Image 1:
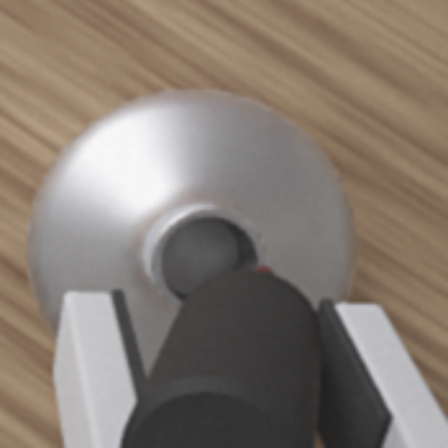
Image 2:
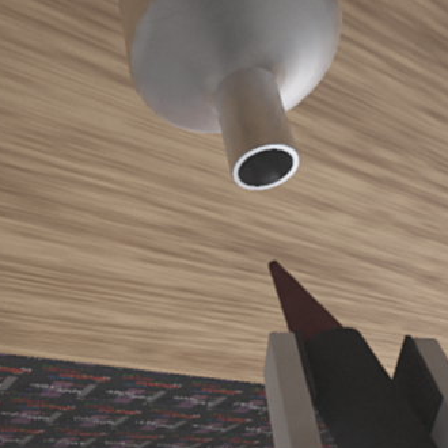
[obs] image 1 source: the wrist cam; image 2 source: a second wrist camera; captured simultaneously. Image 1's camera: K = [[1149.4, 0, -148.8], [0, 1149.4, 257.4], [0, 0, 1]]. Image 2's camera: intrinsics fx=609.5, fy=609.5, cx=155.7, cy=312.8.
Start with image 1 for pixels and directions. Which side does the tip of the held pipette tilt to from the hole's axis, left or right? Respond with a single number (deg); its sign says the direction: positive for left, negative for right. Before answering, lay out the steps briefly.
Tip at [263, 274]
50 mm back along its center line: [224, 419]
If it were straight, that would be at [348, 315]
The difference has a component of 117.9 px left
At about 12.13 px/mm, that's 117.9 / 12.13 = 9.7 mm
Its back end leans asin(9.7 / 50) = 11° that way, so its tip points right
Answer: -11
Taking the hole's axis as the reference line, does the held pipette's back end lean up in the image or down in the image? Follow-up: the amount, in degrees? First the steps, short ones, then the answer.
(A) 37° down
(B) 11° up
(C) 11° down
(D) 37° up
Tip at [263, 274]
50 mm back along its center line: [224, 419]
If it were straight, that would be at [348, 315]
The difference has a component of 111.3 px down in the image
At about 11.4 px/mm, that's 111.3 / 11.4 = 9.8 mm
Its back end leans asin(9.8 / 50) = 11° that way, so its tip points up in the image
Answer: C
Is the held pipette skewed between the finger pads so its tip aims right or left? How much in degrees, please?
21° right
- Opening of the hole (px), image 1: [209, 263]
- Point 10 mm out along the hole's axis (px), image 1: [215, 267]
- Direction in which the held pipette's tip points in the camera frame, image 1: [0.39, -0.25, 0.89]
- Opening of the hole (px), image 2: [265, 168]
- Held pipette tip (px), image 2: [272, 263]
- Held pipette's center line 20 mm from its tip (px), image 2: [312, 329]
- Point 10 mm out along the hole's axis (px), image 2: [274, 200]
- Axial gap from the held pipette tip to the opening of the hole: 27.3 mm
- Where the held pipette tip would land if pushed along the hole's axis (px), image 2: [249, 171]
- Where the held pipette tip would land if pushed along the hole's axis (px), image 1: [237, 261]
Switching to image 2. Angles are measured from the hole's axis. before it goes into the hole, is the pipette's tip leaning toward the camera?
no
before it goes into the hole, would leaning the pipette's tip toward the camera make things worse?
no
